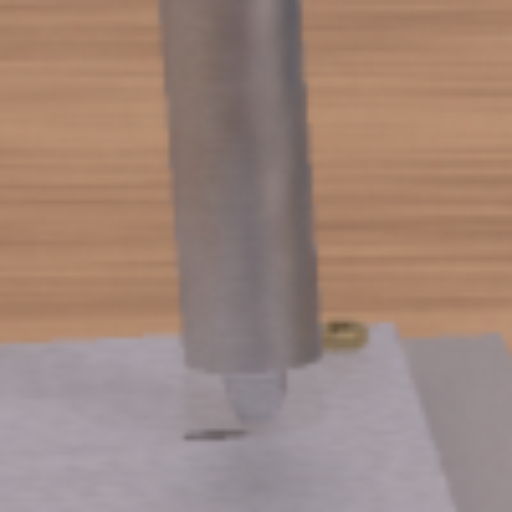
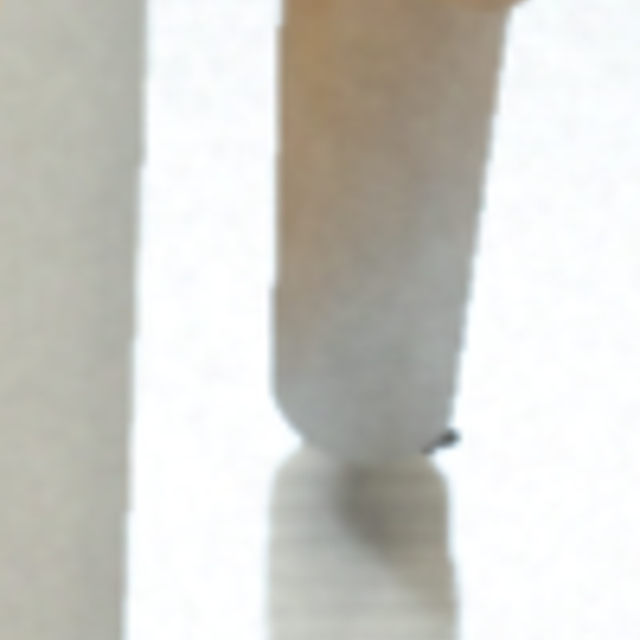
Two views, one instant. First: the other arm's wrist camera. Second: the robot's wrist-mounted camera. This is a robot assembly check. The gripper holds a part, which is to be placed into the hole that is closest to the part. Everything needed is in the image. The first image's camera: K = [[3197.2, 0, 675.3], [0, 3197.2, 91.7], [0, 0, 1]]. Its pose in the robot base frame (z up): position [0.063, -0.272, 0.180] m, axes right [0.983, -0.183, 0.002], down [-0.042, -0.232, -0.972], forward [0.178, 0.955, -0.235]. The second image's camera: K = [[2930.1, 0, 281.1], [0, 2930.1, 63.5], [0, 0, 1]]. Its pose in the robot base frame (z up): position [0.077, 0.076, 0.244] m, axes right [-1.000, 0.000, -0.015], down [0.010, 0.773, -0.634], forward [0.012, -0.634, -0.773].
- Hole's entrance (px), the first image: [214, 435]
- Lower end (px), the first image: [257, 421]
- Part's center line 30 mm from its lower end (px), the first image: [233, 63]
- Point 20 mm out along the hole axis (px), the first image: [206, 201]
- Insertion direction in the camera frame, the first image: [0.00, 0.97, 0.24]
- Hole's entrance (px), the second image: [417, 437]
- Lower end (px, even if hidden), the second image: [359, 432]
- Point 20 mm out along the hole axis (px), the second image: [425, 246]
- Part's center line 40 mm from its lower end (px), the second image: [390, 54]
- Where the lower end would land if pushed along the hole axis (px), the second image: [359, 440]
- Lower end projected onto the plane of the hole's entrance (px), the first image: [258, 431]
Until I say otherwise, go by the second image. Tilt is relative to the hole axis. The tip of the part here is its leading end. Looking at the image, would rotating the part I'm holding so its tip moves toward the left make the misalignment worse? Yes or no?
Yes
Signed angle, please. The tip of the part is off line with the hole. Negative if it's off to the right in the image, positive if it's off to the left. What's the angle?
2°
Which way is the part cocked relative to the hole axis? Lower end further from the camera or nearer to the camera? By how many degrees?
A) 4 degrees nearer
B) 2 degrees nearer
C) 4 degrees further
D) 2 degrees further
C
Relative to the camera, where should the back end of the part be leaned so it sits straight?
Away from the camera
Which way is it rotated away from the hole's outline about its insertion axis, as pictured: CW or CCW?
CW
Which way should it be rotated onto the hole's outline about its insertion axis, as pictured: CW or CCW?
CCW
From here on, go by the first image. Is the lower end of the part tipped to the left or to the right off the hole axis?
Right
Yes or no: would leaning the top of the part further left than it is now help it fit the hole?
no
